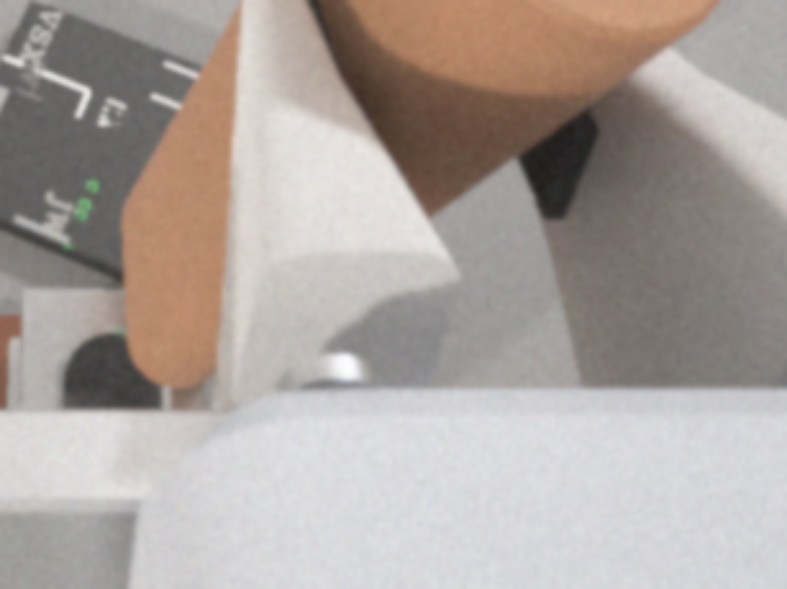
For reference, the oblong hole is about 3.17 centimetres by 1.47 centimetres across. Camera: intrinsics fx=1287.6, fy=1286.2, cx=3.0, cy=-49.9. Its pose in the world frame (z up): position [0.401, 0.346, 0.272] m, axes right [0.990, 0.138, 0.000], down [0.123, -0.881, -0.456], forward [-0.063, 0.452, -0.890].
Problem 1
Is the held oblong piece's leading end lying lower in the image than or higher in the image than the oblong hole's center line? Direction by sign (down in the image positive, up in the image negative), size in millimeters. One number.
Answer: -22.9
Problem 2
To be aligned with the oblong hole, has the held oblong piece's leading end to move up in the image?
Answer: no
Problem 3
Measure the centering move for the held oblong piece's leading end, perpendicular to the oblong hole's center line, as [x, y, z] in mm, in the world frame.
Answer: [-6.1, -23.9, 0.0]
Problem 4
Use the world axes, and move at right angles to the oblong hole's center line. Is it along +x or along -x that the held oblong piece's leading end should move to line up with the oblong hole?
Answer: -x
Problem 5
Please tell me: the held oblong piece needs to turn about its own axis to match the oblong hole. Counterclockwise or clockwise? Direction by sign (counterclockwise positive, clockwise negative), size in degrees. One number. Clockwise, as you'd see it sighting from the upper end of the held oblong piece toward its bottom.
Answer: -2
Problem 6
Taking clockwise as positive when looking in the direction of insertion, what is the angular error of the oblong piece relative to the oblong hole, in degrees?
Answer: -2°
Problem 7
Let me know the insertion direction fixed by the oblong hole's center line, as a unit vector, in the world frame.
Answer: [0.00, 0.00, -1.00]
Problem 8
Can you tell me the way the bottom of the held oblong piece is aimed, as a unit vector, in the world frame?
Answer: [-0.07, -0.01, -1.00]
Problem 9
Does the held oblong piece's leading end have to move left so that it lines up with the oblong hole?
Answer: yes
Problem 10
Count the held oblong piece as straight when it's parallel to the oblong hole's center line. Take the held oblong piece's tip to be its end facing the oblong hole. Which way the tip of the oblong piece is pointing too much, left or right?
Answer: It points too much to the left.
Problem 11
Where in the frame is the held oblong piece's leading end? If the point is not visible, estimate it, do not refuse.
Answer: [171, 280]
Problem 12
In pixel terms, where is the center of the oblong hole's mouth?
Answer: [113, 443]
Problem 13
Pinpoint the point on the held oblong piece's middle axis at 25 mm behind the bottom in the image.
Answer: [206, 238]
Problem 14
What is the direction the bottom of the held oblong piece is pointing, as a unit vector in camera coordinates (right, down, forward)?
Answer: [-0.07, 0.45, 0.89]
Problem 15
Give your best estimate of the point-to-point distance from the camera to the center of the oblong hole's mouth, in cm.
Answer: 20.0 cm
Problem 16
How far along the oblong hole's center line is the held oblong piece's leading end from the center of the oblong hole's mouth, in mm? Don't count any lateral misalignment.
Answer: Hard to tell from nearly end-on: probably 0 to 21 mm. A side view would help.
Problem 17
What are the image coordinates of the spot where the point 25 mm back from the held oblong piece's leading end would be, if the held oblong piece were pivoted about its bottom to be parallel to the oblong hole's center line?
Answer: [193, 237]
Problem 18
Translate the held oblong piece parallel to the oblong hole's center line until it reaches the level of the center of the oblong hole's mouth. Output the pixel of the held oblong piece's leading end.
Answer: [169, 284]
